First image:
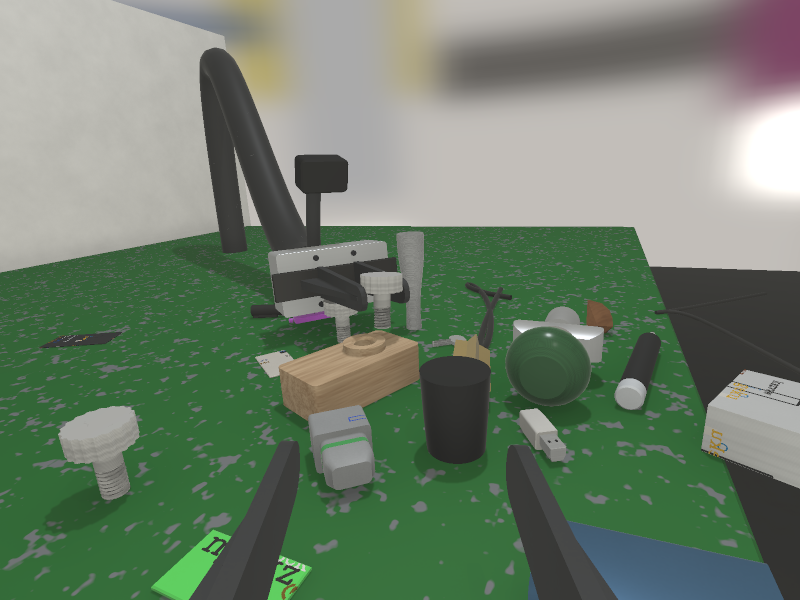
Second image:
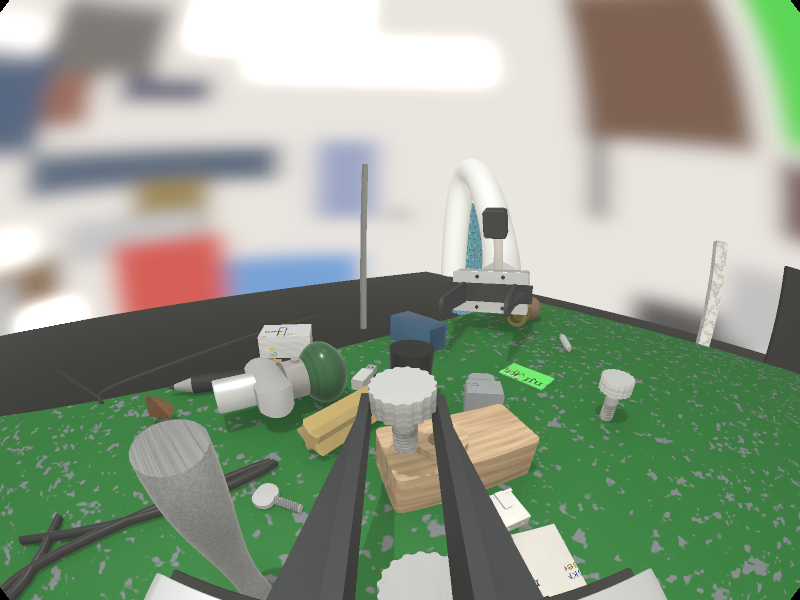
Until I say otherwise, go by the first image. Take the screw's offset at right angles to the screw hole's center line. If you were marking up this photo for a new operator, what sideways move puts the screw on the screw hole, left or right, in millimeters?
Left, 13.1 mm

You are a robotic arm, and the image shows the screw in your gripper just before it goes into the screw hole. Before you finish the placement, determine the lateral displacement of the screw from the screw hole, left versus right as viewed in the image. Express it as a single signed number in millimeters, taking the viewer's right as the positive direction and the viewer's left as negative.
+13.1 mm

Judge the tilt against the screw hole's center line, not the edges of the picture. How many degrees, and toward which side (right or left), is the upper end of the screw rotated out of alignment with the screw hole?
3° to the right

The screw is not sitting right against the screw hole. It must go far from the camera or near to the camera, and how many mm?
Near to the camera, by 16.8 mm.

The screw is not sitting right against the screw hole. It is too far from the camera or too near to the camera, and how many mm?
Too far from the camera, by 16.8 mm.

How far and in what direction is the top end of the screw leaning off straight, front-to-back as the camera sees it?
5° away from the camera

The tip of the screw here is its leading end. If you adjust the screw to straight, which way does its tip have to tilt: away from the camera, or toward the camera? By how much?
Away from the camera, 5 degrees

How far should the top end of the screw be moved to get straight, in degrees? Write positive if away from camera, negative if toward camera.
-5°
